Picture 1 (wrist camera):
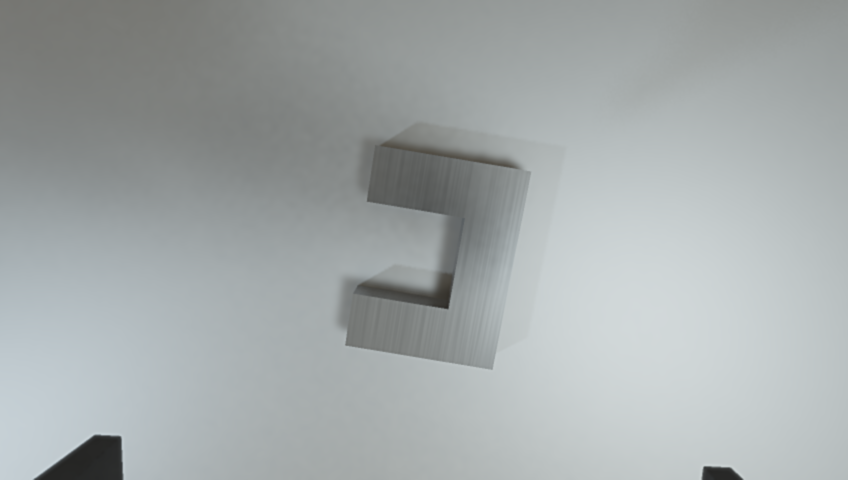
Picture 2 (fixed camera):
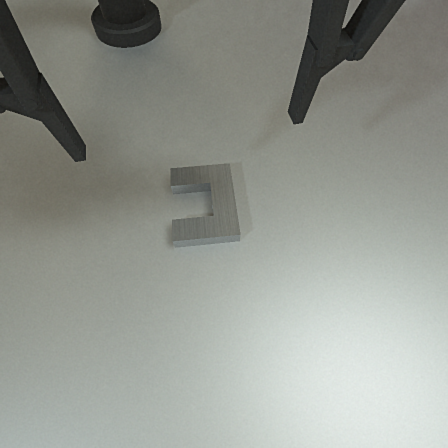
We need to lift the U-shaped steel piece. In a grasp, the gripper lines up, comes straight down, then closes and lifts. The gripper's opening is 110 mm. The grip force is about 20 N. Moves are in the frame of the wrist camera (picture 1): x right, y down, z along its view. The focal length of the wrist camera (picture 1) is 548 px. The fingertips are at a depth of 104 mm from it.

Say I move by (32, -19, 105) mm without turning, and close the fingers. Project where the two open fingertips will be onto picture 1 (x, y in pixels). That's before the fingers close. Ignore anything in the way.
(355, 300) and (643, 314)

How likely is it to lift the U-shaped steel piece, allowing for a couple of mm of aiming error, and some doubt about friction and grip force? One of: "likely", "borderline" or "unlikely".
borderline

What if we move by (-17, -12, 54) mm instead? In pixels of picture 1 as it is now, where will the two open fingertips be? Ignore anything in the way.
(167, 344) and (548, 363)

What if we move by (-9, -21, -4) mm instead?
(63, 354) and (663, 384)

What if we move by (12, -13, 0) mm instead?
(186, 391) and (764, 420)
